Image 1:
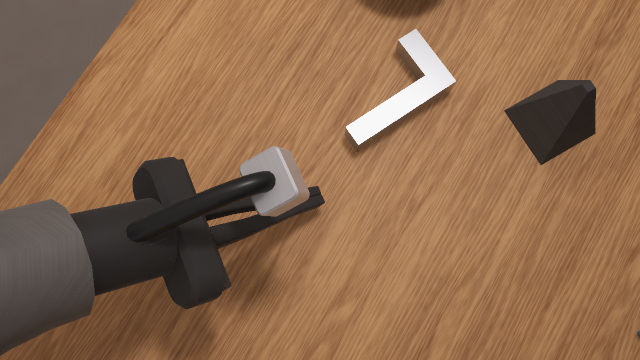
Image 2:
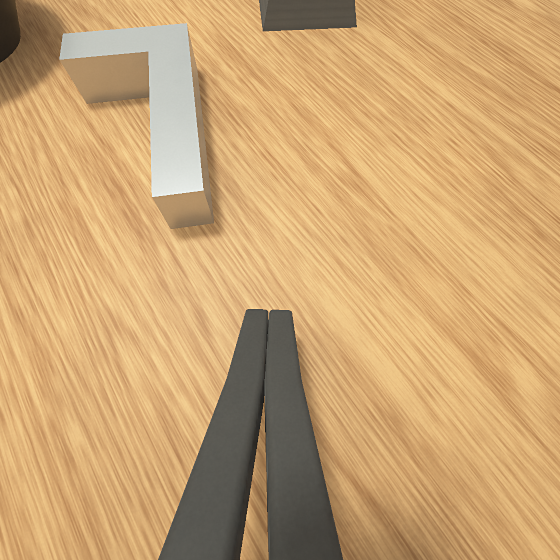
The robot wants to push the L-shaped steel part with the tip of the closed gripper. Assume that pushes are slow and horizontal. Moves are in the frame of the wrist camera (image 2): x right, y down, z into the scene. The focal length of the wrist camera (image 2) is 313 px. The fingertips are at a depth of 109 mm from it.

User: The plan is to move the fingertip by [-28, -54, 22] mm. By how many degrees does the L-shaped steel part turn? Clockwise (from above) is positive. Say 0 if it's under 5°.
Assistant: 0
